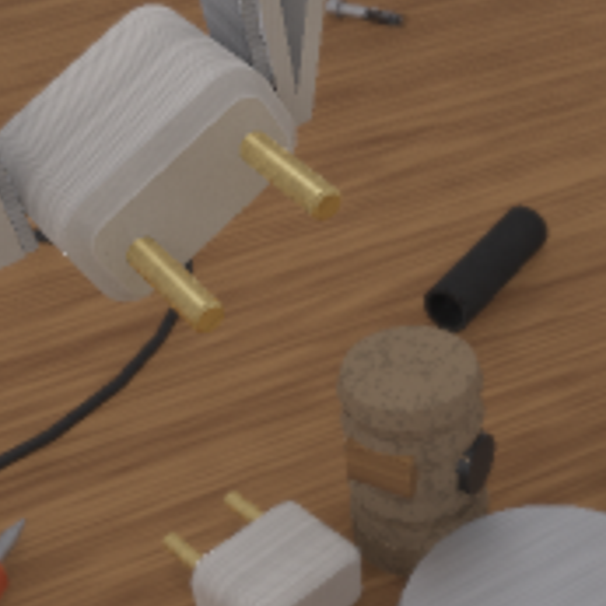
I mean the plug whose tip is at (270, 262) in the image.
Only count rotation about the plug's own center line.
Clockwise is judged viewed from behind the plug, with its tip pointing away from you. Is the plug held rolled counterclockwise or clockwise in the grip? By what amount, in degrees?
18 degrees clockwise
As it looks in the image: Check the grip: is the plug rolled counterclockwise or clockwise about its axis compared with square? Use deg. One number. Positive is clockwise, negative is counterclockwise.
-18
